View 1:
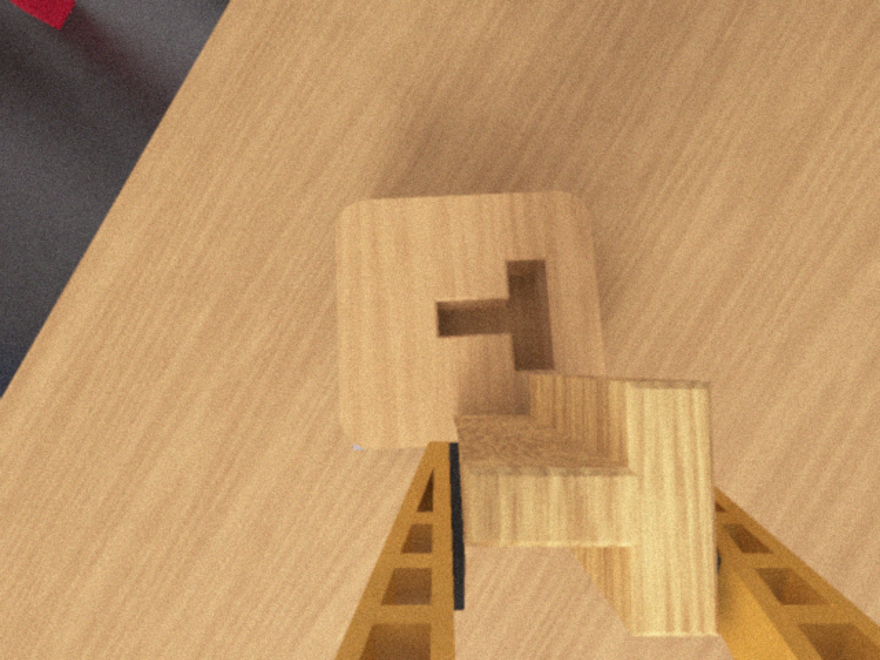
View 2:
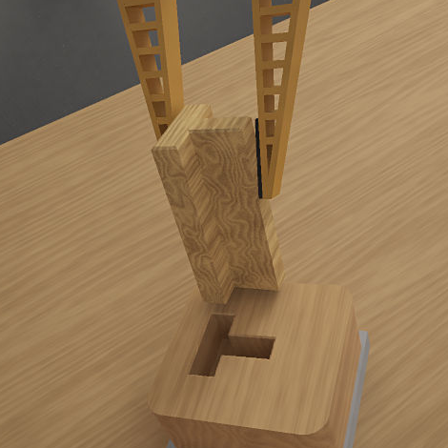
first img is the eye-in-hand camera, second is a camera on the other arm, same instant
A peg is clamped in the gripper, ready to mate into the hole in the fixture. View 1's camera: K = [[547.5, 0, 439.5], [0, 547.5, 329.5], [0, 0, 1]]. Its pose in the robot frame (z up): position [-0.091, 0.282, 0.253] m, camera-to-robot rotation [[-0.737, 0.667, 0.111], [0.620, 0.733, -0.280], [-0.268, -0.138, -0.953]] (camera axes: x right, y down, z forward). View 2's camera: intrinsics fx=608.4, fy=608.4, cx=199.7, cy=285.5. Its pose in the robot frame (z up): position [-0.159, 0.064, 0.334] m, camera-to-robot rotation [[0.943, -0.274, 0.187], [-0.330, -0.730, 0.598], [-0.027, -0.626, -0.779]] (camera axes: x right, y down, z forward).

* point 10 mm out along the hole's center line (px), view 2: [230, 333]
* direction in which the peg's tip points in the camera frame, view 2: [0.25, 0.73, 0.64]
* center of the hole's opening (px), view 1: [494, 315]

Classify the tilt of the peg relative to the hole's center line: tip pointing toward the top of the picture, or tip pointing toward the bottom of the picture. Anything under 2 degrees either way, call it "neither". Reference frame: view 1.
up

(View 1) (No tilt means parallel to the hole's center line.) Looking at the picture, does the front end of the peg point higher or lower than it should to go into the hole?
higher
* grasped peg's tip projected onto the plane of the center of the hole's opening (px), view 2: [250, 285]
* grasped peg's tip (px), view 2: [248, 281]
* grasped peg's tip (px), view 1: [511, 433]
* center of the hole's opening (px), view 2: [234, 345]

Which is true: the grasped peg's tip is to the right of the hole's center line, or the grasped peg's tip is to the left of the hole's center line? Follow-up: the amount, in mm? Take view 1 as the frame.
5.0 mm right
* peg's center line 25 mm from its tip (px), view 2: [240, 249]
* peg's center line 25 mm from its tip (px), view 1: [521, 443]
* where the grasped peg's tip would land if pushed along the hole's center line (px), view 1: [509, 433]
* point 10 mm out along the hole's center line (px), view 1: [497, 310]

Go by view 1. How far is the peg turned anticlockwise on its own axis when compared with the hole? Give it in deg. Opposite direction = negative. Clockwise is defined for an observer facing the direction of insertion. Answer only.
-3

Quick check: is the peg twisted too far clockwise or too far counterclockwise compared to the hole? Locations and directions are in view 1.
clockwise
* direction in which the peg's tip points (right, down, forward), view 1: [0.00, 0.07, 1.00]

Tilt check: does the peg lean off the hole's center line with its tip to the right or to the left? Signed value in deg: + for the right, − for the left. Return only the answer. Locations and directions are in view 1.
1

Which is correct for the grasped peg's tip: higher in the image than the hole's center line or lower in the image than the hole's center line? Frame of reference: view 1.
lower

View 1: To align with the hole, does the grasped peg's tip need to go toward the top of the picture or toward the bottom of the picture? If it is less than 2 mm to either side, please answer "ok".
up

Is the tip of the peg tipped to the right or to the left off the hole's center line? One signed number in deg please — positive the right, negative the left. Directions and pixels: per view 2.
-3

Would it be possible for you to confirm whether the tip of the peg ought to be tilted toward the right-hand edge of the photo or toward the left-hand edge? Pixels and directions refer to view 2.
It ought to be tilted toward the right-hand edge.

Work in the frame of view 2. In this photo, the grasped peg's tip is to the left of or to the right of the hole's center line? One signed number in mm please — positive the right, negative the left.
20.3

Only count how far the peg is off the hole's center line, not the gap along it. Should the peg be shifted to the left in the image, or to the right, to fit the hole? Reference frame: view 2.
It should be shifted to the left.

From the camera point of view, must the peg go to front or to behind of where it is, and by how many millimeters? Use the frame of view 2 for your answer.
To front, 38.4 mm

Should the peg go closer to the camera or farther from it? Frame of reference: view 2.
Closer
